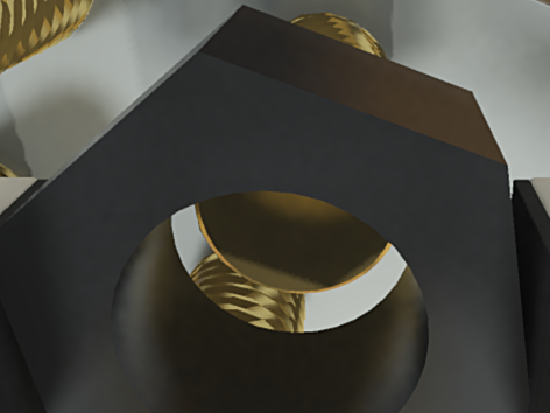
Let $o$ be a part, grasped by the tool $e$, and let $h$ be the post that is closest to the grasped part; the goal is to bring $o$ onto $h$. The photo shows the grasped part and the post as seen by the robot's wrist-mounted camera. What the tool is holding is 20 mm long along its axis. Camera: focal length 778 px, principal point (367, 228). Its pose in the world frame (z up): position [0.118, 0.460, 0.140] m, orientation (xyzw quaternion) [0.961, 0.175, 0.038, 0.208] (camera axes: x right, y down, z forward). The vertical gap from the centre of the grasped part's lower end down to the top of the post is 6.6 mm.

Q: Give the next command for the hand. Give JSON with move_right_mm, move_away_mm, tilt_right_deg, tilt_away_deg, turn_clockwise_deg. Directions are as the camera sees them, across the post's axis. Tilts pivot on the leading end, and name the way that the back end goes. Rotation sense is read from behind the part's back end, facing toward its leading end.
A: {"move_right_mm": 0.0, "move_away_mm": 0.0, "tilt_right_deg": 0, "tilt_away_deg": 0, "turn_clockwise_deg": 0}
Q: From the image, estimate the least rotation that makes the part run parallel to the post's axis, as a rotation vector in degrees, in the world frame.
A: [0, 0, 0]
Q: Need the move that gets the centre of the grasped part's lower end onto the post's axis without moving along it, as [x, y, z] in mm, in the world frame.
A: [0.0, 0.0, 0.0]
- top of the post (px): (298, 203)
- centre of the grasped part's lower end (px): (293, 228)
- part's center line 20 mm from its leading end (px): (271, 335)
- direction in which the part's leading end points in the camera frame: [0.00, -0.41, 0.91]
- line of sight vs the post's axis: 23°
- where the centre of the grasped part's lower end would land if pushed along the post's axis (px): (298, 203)
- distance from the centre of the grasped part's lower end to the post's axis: 0.0 mm
